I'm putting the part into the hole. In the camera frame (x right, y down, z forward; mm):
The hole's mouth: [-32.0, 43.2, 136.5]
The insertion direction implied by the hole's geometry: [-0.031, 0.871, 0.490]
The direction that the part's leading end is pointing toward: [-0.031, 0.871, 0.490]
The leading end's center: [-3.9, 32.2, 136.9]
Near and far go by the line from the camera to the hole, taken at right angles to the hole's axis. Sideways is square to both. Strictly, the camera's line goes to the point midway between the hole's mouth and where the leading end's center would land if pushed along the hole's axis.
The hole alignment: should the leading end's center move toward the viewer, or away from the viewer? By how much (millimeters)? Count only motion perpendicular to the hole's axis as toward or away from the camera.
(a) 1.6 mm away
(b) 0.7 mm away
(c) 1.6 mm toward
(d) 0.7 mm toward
c
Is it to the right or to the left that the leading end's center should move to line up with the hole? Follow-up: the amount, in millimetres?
Left, 28.3 mm
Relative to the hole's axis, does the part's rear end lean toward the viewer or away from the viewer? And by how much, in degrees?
0 degrees
